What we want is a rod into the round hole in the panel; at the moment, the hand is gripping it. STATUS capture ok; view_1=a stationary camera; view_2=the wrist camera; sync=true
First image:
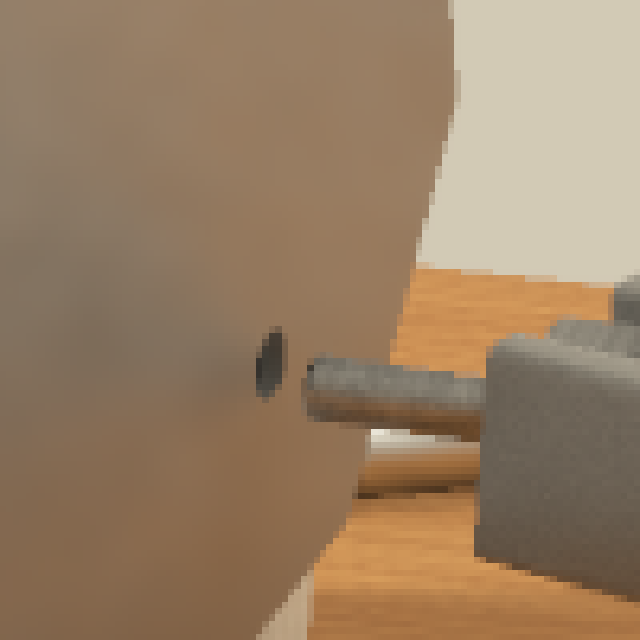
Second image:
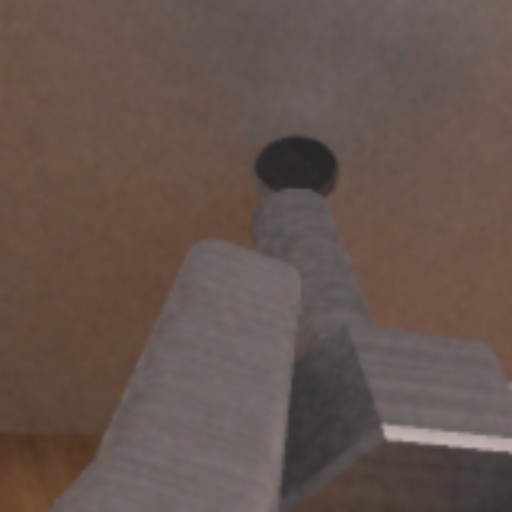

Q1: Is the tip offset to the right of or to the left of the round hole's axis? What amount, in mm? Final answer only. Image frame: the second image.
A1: left, 0.6 mm
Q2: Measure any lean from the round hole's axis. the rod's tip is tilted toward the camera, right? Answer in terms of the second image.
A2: yes
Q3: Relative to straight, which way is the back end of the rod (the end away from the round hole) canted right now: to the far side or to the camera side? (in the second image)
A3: Far side
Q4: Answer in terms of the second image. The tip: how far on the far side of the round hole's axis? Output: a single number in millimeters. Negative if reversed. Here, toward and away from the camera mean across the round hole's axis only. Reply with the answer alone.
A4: 1.2
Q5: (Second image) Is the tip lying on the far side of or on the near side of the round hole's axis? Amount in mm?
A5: far side, 1.2 mm
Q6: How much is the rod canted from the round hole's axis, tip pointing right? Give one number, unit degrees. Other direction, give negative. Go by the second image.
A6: -11
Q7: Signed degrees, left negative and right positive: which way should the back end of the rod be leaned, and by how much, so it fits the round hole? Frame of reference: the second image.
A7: -11°
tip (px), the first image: (308, 386)
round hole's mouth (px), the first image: (270, 364)
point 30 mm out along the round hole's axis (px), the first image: (573, 424)
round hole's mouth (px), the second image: (296, 173)
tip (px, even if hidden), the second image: (288, 216)
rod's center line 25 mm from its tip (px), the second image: (377, 477)
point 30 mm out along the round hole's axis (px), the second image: (304, 456)
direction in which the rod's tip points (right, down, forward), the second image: [-0.29, -0.49, 0.82]
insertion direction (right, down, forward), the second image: [-0.10, -0.43, 0.90]
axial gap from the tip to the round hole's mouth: 4.0 mm
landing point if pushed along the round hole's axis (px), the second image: (287, 186)
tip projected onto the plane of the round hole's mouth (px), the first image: (269, 379)
